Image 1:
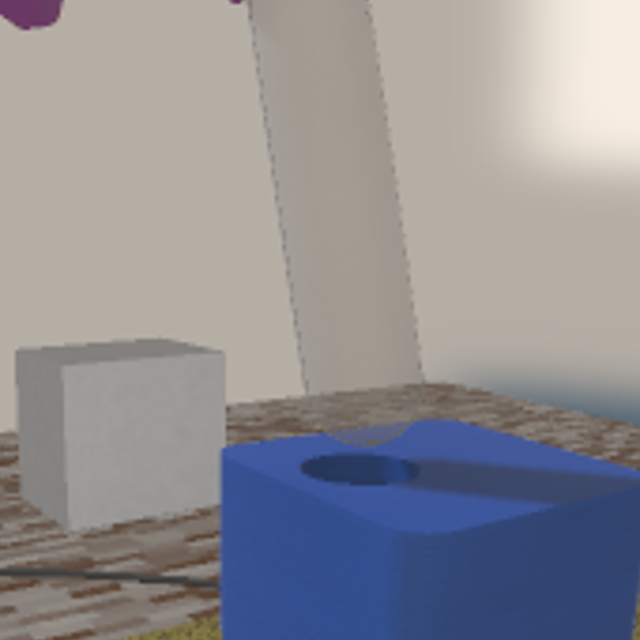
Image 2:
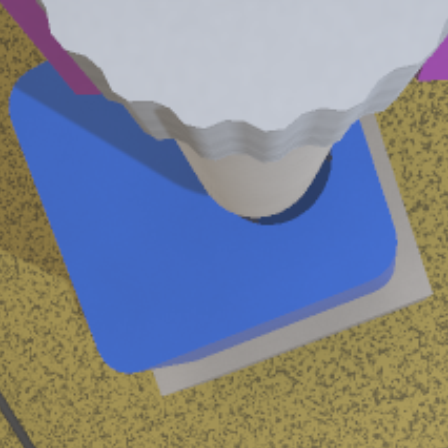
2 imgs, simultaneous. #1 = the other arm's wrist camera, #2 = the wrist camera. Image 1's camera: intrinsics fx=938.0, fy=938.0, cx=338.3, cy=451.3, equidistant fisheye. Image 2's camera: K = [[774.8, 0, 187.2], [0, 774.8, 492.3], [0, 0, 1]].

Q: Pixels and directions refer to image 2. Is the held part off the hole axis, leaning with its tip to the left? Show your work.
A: Tip at (257, 160)
50 mm back along its center line: (256, 102)
If it were straight, that would be at (193, 80)
The difference has a component of 62.7 px to the right
At about 7.8 px/mm, that's 62.7 / 7.8 = 8.0 mm
Its back end leans asin(8.0 / 50) = 9° that way, so its tip points to the left
=> Yes

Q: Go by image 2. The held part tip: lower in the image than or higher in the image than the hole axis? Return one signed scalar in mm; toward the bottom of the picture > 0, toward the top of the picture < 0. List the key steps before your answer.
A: Tip at (257, 160), hole at (271, 162)
Gap along the axis ≈ 4.6 mm
Pushed straight in, it lands at (261, 164)
Its miss has a component of 2.0 px toward the bottom of the picture
Scale that way ≈ 5.54 px/mm
Offset = 2.0 / 5.54 = 0.4 mm
=> 0.4

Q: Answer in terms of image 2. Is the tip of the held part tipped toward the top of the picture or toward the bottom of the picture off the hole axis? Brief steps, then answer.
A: Tip at (257, 160)
50 mm back along its center line: (256, 102)
If it were straight, that would be at (193, 80)
The difference has a component of 24.9 px toward the bottom of the picture
At about 8.63 px/mm, that's 24.9 / 8.63 = 2.9 mm
Its back end leans asin(2.9 / 50) = 3° that way, so its tip points toward the top of the picture
=> Up
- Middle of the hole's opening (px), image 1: (361, 468)
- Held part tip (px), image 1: (372, 443)
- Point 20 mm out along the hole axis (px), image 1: (365, 361)
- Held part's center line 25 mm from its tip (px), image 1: (353, 309)
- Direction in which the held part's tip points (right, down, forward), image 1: [0.14, 0.96, 0.22]
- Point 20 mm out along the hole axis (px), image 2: (254, 138)
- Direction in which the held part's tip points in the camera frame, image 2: [0.09, -0.27, 0.96]
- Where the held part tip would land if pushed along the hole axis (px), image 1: (371, 467)
